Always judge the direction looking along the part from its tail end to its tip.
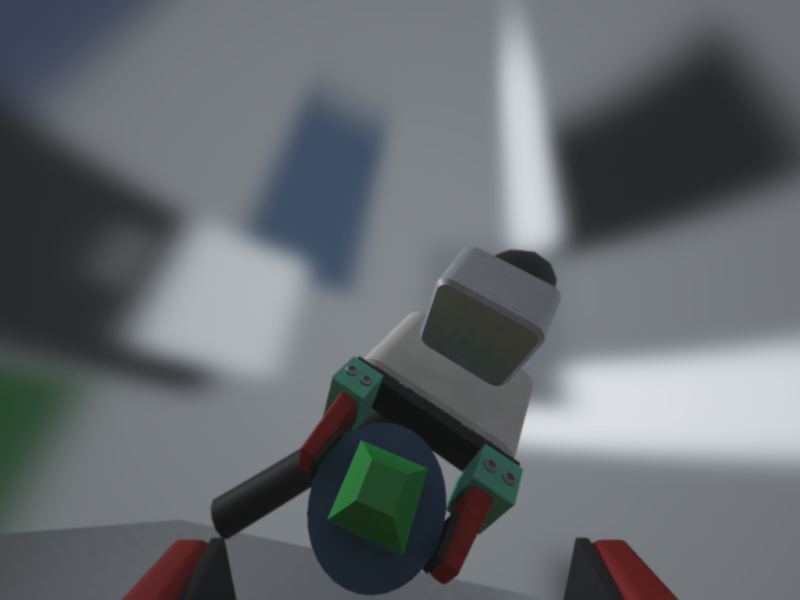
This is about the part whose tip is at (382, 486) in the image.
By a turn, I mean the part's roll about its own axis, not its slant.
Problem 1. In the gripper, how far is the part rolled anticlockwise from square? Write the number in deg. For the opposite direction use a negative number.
-13
